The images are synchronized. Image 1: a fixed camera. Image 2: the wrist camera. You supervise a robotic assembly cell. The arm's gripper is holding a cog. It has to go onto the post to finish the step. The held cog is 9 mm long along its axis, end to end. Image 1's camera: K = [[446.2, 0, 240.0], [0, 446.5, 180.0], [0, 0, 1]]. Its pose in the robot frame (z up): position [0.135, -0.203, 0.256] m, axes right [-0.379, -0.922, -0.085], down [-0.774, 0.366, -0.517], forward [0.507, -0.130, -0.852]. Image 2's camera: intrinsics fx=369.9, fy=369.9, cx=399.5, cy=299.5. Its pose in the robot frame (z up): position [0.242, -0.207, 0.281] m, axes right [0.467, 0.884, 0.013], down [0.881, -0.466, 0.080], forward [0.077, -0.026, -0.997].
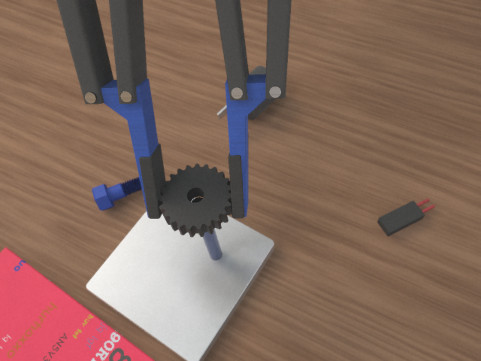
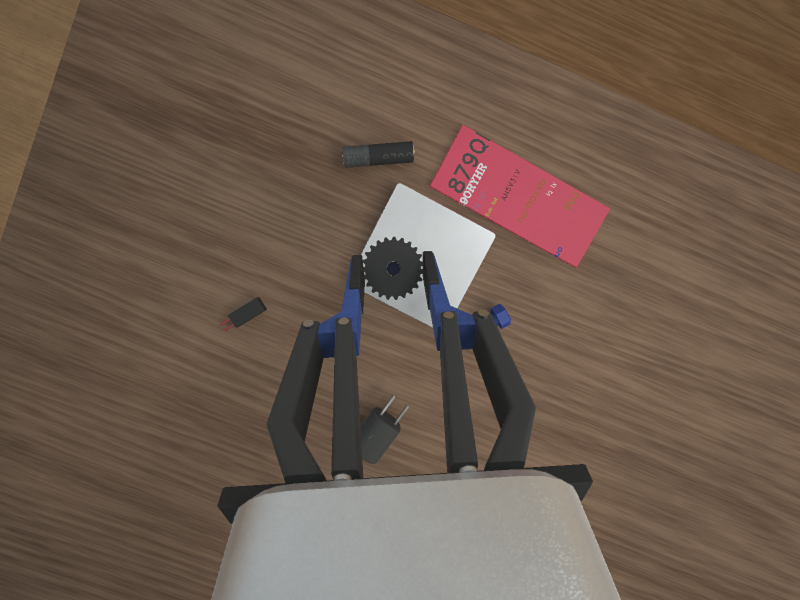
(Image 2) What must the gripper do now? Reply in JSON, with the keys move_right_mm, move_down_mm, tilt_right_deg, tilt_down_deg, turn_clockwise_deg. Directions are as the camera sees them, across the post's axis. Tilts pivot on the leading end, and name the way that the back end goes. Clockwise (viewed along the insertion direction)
{"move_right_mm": 0.1, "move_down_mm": 0.0, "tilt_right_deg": 0, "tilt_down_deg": 0, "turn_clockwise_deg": 0}
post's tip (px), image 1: (198, 204)
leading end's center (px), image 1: (198, 203)
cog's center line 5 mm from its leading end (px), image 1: (196, 198)
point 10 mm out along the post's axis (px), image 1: (194, 193)
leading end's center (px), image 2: (393, 268)
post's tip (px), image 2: (393, 268)
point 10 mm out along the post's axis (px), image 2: (393, 268)
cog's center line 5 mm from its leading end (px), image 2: (393, 268)
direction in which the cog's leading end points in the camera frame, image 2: [-0.01, -0.08, 1.00]
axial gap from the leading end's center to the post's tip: 0.3 mm
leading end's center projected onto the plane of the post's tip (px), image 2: (393, 268)
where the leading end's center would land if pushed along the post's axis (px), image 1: (198, 204)
